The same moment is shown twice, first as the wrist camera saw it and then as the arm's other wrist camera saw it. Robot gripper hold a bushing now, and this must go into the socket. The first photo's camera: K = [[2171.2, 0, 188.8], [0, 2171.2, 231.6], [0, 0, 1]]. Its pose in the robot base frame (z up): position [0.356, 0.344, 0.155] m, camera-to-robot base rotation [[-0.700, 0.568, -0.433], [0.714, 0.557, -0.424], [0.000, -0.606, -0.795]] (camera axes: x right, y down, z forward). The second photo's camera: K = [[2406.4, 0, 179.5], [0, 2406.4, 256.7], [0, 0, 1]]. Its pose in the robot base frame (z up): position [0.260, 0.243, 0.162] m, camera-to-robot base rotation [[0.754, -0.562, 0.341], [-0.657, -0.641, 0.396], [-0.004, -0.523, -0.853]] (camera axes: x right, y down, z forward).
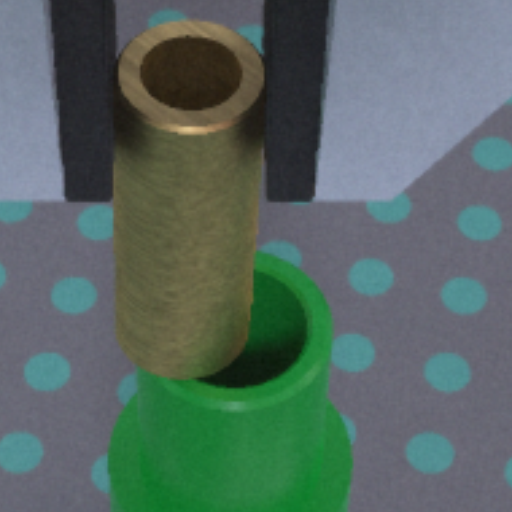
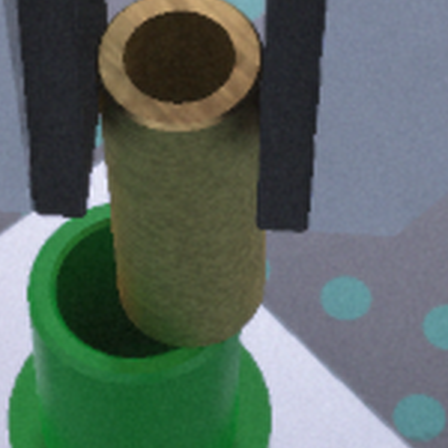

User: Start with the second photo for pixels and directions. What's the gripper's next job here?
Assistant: Shift the bushing 3.1 mm left. Then push it straight in.
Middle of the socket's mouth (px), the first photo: (234, 323)
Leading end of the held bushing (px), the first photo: (181, 324)
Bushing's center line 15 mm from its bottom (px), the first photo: (187, 154)
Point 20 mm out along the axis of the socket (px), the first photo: (240, 99)
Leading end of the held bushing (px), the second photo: (191, 282)
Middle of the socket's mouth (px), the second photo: (134, 285)
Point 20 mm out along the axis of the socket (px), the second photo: (126, 67)
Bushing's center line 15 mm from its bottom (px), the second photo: (183, 131)
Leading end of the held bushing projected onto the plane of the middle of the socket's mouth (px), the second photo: (191, 285)
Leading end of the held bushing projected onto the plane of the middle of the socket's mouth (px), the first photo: (181, 327)
